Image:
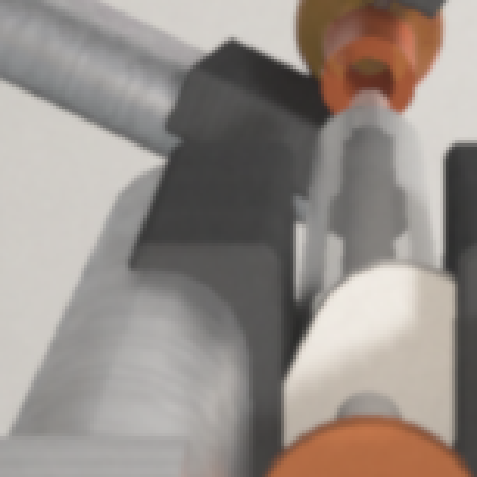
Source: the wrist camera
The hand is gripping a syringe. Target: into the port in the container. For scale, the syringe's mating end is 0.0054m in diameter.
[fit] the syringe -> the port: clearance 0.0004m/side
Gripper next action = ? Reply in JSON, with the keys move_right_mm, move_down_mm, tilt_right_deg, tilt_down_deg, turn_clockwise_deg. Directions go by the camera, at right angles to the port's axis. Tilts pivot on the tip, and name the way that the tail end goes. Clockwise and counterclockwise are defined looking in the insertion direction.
{"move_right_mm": 0.0, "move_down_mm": 0.0, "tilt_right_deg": 0, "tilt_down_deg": 0, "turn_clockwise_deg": 0}

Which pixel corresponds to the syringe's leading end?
[369, 108]

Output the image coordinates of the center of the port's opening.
[369, 83]

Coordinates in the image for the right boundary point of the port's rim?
[395, 83]

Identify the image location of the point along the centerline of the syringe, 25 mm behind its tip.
[368, 174]

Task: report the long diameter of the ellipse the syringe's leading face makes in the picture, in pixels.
39

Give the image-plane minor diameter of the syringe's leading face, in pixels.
37

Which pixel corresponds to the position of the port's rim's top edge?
[369, 57]

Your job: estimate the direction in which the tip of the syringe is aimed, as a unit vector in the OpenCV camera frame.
[-0.01, -0.22, 0.98]

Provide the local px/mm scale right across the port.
8.5

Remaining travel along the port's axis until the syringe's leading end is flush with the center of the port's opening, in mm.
Unclear when looking along the axis: roughly 5 to 27 mm. A side view would settle it.

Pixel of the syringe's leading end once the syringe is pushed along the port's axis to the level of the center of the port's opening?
[369, 83]

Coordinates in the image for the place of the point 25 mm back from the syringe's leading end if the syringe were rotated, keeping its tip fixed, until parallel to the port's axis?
[368, 174]
